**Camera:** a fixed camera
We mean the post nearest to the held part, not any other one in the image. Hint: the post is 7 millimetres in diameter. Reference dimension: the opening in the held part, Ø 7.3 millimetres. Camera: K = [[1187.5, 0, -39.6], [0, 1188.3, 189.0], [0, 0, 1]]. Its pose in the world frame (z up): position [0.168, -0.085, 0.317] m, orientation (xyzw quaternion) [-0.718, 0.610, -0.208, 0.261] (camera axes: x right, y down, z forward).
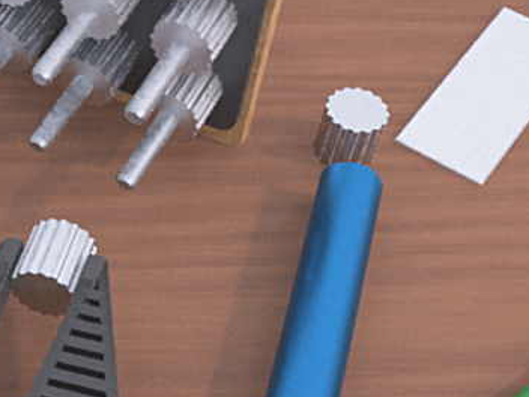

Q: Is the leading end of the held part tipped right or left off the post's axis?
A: Left
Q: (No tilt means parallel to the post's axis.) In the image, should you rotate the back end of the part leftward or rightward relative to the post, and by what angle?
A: Leftward, 9°
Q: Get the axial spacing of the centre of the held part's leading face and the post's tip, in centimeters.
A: 2.6
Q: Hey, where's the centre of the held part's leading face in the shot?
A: (64,241)
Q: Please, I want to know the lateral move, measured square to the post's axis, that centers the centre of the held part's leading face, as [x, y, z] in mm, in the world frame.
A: [-2.6, -6.6, 4.7]
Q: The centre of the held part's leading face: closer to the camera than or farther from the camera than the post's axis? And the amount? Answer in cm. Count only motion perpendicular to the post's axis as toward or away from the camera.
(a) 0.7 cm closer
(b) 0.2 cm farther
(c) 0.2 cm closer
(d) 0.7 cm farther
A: d
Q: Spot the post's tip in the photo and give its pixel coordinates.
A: (124,185)
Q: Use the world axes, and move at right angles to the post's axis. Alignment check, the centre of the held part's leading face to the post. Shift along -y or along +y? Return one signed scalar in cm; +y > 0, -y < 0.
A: -0.7
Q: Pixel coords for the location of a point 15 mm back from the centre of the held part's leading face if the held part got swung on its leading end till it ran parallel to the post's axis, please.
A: (40,276)
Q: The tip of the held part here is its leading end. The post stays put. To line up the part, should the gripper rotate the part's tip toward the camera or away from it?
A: Rotate the tip 5° toward the camera.
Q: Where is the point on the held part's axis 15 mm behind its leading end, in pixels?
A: (48,279)
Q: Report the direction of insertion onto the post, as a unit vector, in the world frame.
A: [0.93, -0.37, 0.00]
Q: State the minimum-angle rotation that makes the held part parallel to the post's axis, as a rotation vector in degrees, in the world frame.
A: [-1, -2, -10]
